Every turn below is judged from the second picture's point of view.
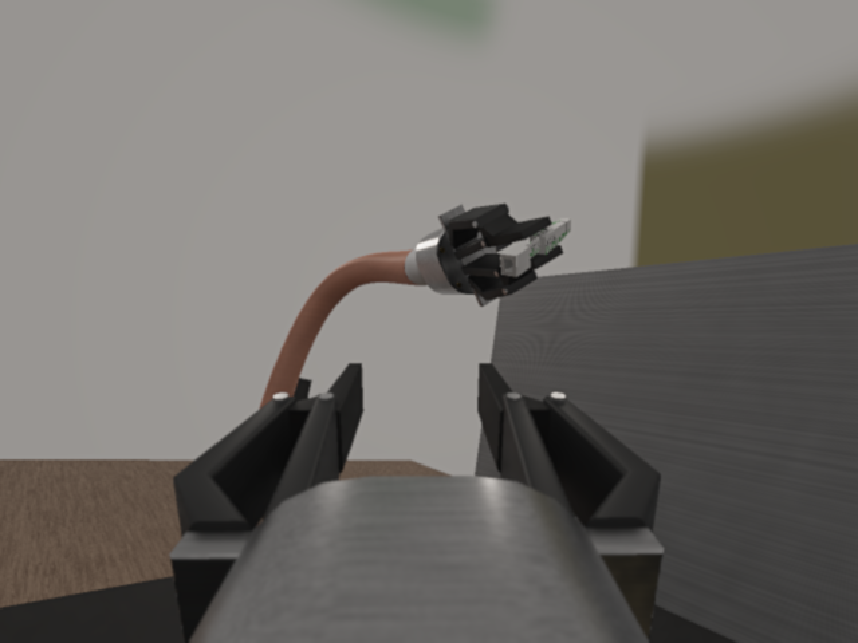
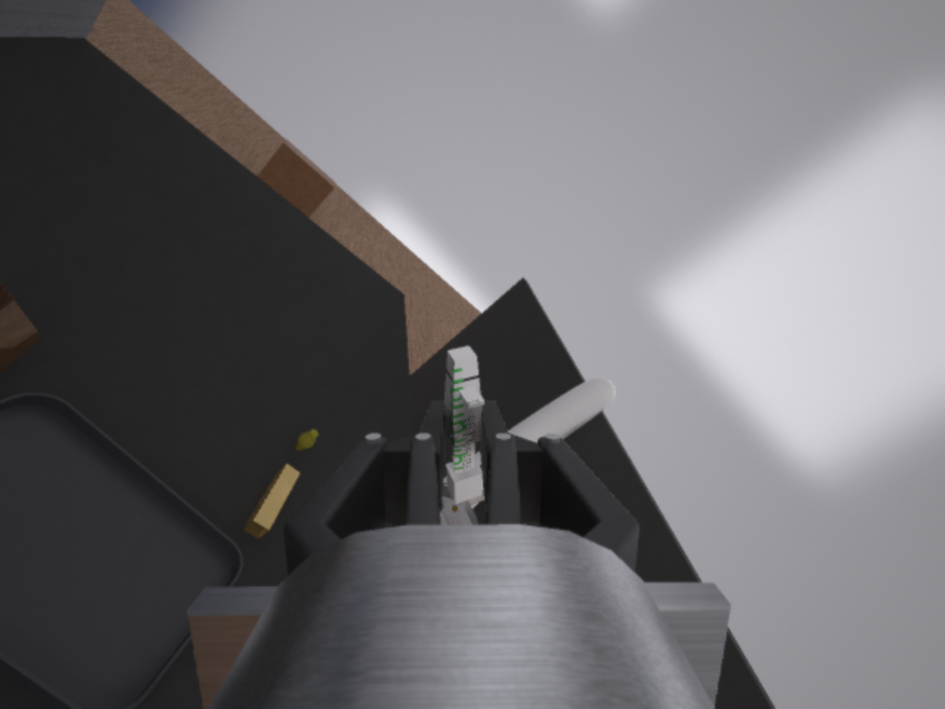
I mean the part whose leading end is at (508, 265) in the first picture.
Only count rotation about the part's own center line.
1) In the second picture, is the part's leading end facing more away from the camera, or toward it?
away

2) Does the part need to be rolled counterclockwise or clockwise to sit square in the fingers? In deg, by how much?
clockwise, 21.6 deg
